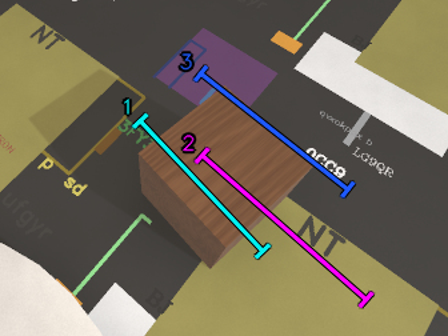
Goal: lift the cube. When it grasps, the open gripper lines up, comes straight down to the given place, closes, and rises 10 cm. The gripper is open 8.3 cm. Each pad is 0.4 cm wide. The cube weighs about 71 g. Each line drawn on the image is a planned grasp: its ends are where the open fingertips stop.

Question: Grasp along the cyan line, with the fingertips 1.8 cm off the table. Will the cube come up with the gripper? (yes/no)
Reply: yes
